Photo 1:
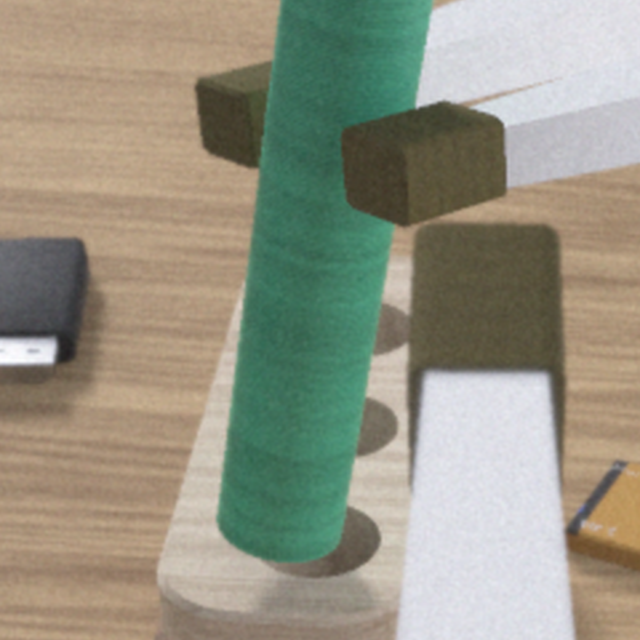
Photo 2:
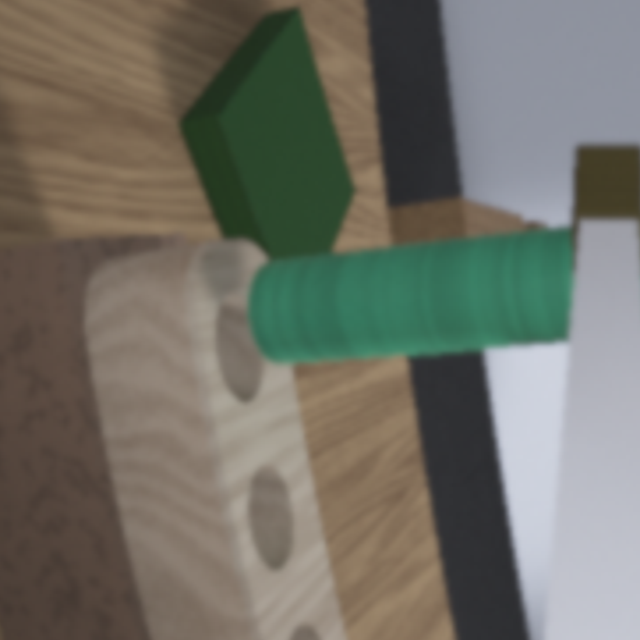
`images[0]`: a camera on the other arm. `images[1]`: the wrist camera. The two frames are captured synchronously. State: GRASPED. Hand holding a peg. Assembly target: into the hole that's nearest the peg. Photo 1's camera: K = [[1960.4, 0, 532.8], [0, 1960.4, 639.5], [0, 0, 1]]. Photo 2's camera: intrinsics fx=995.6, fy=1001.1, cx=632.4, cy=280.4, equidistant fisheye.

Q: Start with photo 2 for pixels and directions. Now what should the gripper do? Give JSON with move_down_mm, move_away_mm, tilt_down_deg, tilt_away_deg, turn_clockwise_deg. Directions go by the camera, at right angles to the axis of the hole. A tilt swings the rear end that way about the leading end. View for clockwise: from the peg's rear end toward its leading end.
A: {"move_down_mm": 4.5, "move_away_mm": -3.8, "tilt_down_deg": -2, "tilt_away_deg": 9, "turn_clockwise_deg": 0}
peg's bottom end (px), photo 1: [279, 524]
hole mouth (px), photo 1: [316, 538]
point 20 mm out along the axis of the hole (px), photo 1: [310, 408]
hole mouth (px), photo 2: [240, 348]
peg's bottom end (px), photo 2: [276, 312]
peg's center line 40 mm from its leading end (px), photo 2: [521, 288]
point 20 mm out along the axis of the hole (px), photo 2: [362, 331]
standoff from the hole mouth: 5.2 mm
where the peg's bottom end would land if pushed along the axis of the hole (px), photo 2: [246, 316]
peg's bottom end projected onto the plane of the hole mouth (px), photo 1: [281, 557]
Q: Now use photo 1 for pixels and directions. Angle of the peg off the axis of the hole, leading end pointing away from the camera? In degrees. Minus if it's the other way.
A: -0.3
